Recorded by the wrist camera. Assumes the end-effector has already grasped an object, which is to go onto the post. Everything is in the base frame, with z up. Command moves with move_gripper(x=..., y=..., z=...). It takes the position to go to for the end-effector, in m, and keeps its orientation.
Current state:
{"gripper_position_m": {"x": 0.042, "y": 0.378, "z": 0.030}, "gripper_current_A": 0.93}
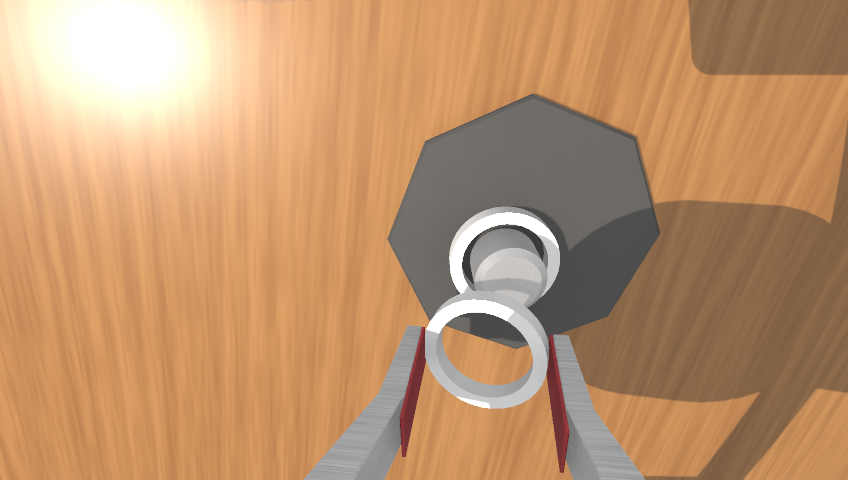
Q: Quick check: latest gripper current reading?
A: 0.93 A
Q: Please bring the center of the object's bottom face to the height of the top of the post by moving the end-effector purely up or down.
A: move_gripper(x=0.042, y=0.378, z=0.022)
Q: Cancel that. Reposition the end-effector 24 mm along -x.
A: move_gripper(x=0.018, y=0.378, z=0.030)
